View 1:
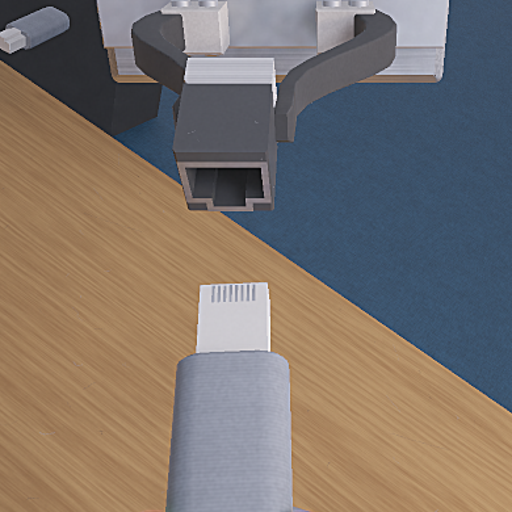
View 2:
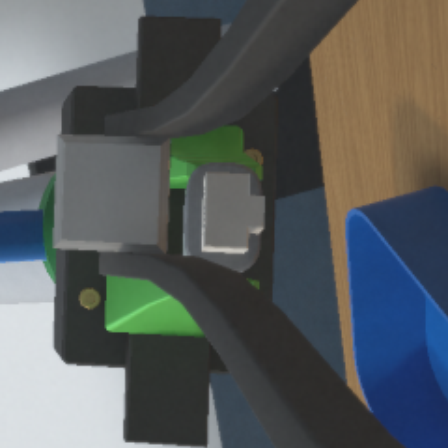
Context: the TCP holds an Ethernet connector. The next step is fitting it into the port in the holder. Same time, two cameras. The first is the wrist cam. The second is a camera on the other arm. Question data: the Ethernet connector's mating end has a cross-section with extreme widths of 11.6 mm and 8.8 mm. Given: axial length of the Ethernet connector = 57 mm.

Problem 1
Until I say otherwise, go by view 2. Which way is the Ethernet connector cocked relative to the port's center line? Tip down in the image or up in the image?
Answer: Up

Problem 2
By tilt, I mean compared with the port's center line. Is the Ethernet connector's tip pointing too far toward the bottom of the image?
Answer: No

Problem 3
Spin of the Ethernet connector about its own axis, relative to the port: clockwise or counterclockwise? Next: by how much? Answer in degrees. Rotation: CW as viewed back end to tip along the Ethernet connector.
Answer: 0.0°

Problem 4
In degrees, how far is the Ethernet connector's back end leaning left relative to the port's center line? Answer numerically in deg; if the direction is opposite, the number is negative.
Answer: 0.3

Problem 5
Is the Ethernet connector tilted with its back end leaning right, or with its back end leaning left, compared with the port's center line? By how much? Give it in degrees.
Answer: 0.3° left

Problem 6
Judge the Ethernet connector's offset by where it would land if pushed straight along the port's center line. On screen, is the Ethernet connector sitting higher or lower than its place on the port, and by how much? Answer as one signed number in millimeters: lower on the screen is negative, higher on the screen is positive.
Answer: -1.5 mm

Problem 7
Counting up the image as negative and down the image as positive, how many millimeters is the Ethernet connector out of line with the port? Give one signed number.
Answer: +1.5 mm
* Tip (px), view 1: (236, 293)
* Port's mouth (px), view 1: (225, 182)
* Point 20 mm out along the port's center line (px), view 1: (215, 280)
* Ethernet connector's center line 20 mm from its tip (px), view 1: (233, 395)
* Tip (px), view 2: (227, 210)
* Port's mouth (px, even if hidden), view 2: (118, 198)
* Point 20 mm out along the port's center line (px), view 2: (123, 202)
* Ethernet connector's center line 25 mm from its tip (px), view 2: (221, 221)
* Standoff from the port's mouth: 11.5 mm
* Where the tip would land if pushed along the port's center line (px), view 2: (229, 208)
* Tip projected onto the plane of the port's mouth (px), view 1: (240, 242)

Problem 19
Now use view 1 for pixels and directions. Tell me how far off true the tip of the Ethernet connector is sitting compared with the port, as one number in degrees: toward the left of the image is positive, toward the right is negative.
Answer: 2.8°
